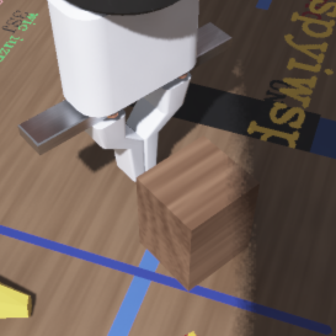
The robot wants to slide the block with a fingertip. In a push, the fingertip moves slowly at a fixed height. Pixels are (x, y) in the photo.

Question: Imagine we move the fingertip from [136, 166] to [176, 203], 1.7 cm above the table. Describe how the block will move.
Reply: It slides along with almost no turn.
